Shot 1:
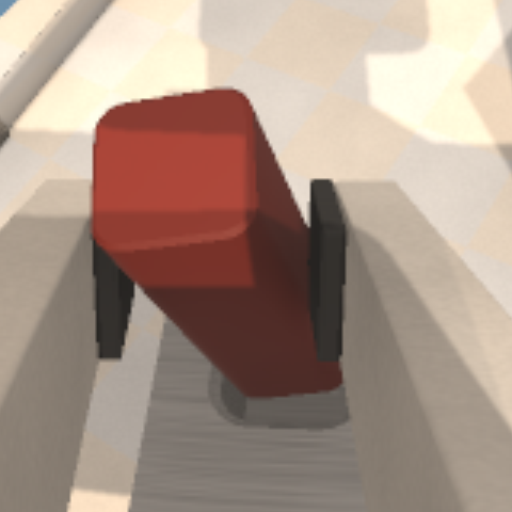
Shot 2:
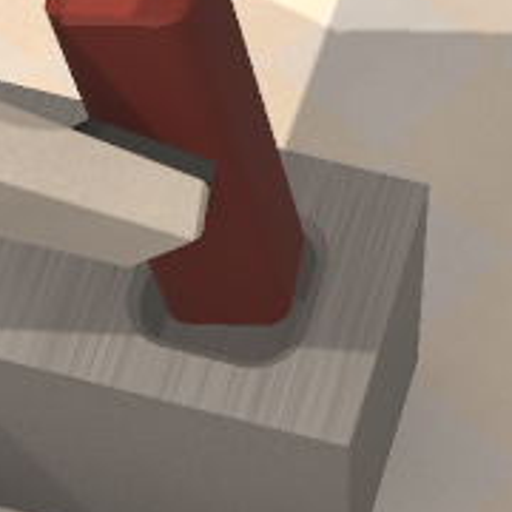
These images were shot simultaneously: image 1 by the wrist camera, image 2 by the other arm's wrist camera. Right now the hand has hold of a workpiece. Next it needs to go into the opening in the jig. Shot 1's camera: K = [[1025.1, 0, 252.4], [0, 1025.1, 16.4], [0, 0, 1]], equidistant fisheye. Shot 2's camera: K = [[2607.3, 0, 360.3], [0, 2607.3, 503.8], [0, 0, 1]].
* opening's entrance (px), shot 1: (290, 356)
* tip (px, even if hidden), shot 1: (290, 343)
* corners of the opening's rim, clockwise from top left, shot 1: (232, 295), (364, 297), (355, 421), (213, 415)
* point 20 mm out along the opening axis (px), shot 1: (269, 285)
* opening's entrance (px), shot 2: (228, 277)
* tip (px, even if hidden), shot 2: (236, 273)
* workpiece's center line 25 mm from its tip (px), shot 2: (192, 149)
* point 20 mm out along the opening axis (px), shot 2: (221, 193)
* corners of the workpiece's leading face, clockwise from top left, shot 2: (189, 222), (303, 225), (285, 325), (168, 321)
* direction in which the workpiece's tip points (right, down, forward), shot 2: [0.16, 0.48, 0.86]
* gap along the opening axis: 1.8 mm
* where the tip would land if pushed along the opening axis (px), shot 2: (236, 280)
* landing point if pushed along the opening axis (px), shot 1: (291, 349)
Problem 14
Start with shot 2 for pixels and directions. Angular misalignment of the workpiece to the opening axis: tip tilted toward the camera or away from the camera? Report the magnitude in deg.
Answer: 6° toward
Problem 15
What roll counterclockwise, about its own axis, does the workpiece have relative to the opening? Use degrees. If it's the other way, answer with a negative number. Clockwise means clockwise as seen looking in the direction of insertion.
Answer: +8
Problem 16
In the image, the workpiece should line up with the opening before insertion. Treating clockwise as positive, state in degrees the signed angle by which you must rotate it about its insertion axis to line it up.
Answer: +8°
